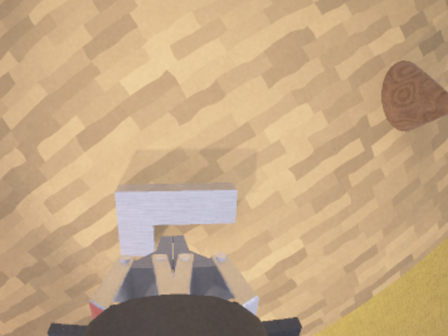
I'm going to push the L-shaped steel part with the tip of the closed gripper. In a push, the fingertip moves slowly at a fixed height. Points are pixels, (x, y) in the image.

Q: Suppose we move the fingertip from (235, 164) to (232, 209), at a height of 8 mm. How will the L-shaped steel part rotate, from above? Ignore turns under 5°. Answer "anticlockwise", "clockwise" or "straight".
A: clockwise
